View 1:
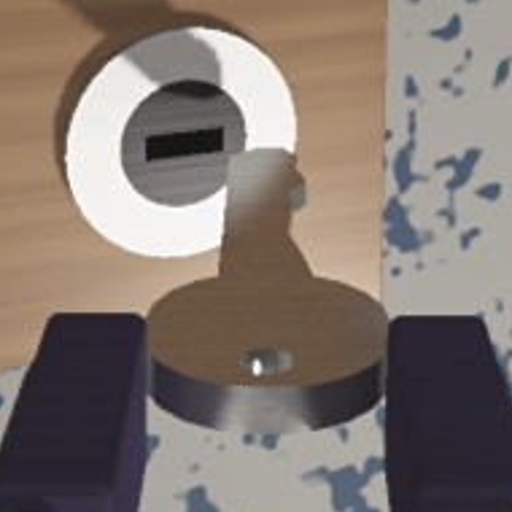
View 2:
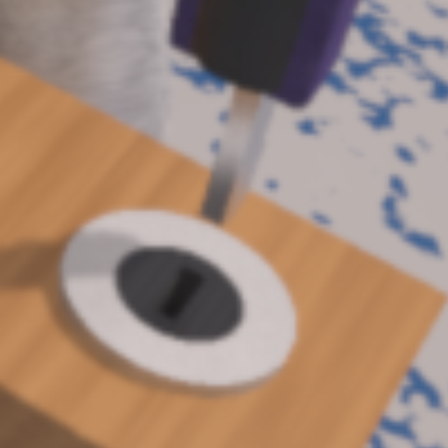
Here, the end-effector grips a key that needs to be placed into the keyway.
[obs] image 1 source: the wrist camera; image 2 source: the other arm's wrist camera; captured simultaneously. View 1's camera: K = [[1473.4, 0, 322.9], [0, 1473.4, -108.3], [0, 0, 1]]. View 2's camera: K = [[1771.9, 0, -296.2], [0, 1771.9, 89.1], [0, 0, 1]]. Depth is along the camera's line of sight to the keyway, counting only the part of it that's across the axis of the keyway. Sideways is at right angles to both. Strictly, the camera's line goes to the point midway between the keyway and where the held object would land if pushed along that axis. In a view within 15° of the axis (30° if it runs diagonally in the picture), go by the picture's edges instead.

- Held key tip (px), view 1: (270, 158)
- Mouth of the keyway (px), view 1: (184, 143)
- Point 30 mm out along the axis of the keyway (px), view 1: (279, 251)
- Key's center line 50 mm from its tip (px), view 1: (266, 394)
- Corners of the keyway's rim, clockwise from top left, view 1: (144, 136), (223, 126), (223, 151), (145, 161)
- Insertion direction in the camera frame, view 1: [-0.38, -0.18, 0.91]
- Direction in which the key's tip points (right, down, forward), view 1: [-0.03, -0.17, 0.99]
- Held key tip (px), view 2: (225, 206)
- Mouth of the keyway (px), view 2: (178, 293)
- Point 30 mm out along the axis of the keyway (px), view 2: (270, 89)
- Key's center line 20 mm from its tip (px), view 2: (255, 108)
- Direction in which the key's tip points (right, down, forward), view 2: [0.09, 0.55, 0.83]
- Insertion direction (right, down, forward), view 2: [-0.13, 0.76, 0.64]
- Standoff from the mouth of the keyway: 8.2 mm
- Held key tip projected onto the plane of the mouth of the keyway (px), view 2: (202, 258)
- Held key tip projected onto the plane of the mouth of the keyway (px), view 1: (245, 133)

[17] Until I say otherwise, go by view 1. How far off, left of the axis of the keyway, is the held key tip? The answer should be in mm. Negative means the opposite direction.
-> -7.1

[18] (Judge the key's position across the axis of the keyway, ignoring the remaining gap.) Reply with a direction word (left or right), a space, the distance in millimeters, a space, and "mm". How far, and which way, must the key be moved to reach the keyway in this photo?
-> left 7.1 mm

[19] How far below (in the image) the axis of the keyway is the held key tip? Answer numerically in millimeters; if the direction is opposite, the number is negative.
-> -0.2

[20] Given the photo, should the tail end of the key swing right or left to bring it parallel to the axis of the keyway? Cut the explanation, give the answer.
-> Right

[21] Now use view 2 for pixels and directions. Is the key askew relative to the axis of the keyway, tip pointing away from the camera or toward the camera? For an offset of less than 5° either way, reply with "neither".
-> Away

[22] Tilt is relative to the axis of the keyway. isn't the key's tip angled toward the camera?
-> no
